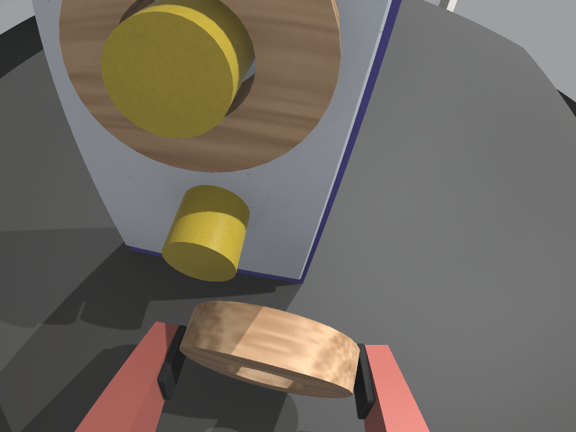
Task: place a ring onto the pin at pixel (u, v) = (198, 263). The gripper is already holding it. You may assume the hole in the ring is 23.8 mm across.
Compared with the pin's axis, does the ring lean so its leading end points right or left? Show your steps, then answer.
Leading end at [274, 337]
10 mm back along its center line: [265, 371]
If it were straight, that would be at [269, 372]
The difference has a component of 4.0 px left
At about 3.69 px/mm, that's 4.0 / 3.69 = 1.1 mm
Its tail end leans asin(1.1 / 10) = 6° that way, so its leading end points right
=> Right
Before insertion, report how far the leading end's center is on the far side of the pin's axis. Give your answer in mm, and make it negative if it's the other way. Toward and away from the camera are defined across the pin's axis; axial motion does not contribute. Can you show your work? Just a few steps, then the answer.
Leading end at [274, 337], pin at [198, 263]
Gap along the axis ≈ 11.9 mm
Pushed straight on, it lands at [280, 299]
Its miss has a component of 17.0 px to the far side
Scale that way ≈ 1.44 px/mm
Offset = 17.0 / 1.44 = 11.8 mm
=> 11.8
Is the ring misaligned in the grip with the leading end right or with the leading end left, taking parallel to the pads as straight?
Right
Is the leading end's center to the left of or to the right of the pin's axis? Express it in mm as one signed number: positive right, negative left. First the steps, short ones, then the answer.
Leading end at [274, 337], pin at [198, 263]
Gap along the axis ≈ 11.9 mm
Pushed straight on, it lands at [280, 299]
Its miss has a component of 88.4 px right
Scale that way ≈ 3.62 px/mm
Offset = 88.4 / 3.62 = 24.4 mm
=> 24.4
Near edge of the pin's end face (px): [197, 244]
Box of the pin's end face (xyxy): [161, 241, 236, 281]
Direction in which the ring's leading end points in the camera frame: [0.23, -0.76, 0.60]
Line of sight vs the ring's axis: 75 degrees
